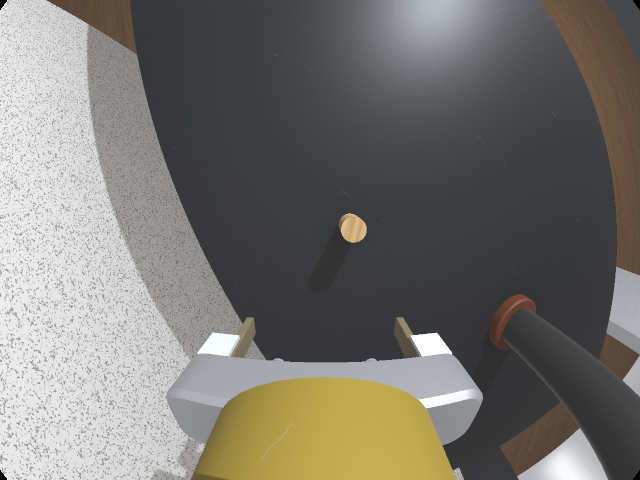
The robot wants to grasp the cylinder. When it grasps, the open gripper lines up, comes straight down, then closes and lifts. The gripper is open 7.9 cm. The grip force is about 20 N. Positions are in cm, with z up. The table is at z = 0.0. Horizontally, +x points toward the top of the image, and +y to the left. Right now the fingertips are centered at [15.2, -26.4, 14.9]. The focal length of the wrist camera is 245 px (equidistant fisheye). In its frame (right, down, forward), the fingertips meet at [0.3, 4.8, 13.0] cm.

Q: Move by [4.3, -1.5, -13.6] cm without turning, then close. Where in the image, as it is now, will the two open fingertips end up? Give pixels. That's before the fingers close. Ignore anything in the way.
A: [301, 222] and [376, 222]

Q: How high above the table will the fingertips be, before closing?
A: 1.3 cm

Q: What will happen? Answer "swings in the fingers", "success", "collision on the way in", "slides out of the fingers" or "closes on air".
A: success
